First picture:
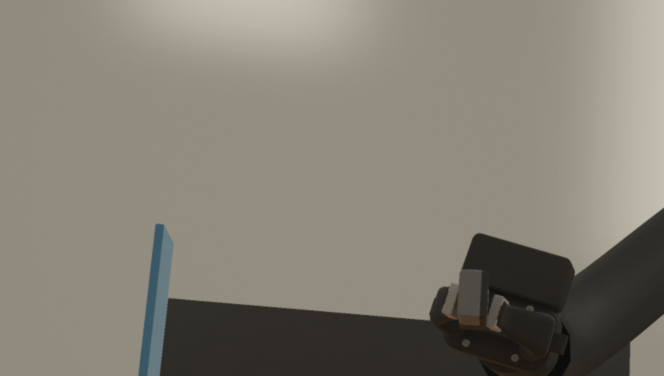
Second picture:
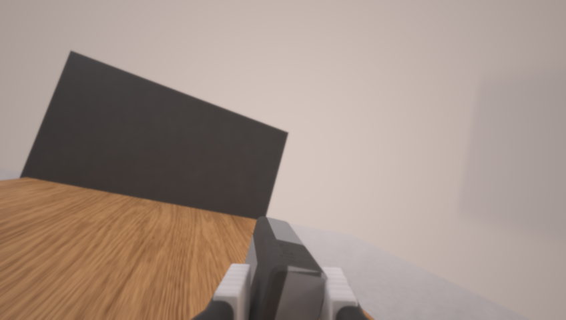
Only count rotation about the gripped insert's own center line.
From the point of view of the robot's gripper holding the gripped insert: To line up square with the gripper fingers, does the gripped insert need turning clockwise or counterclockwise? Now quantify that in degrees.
counterclockwise, 14.6°

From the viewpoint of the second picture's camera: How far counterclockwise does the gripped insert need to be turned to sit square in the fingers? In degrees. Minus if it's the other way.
14.6
